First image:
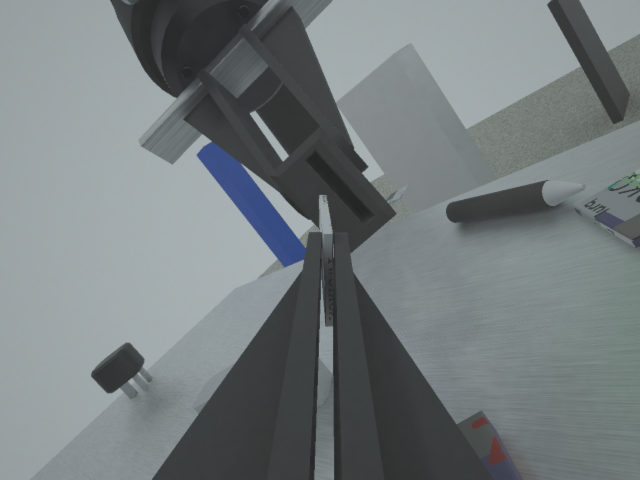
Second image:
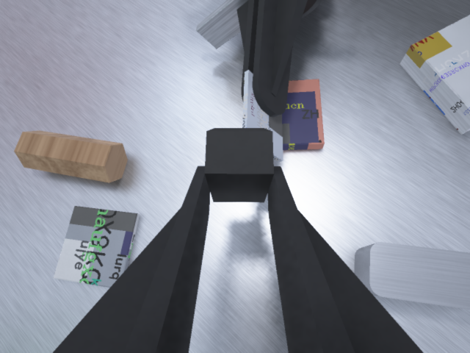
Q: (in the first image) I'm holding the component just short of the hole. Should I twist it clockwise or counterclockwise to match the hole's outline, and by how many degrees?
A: Counterclockwise, 41 degrees.
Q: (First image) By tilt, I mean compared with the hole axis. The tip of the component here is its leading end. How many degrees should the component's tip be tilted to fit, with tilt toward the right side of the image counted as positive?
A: 3°
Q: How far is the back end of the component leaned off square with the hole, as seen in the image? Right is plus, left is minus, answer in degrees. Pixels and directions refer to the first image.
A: 3°
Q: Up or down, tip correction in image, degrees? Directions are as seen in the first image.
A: Down 6°
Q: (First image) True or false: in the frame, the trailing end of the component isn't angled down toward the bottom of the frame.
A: False
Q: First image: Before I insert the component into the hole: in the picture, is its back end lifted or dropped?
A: Dropped
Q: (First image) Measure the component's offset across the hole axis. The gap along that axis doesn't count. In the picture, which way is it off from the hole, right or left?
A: left
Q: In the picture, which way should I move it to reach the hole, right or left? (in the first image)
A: right
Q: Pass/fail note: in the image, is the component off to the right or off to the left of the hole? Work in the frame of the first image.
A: Off to the left
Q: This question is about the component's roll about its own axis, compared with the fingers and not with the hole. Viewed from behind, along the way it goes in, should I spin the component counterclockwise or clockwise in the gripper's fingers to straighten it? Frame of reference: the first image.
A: clockwise
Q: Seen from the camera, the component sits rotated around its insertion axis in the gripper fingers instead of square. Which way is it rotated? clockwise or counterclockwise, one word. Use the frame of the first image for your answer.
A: counterclockwise
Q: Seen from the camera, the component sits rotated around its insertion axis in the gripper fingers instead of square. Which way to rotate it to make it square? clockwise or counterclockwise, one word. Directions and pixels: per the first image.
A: clockwise
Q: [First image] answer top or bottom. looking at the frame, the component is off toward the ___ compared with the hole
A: bottom
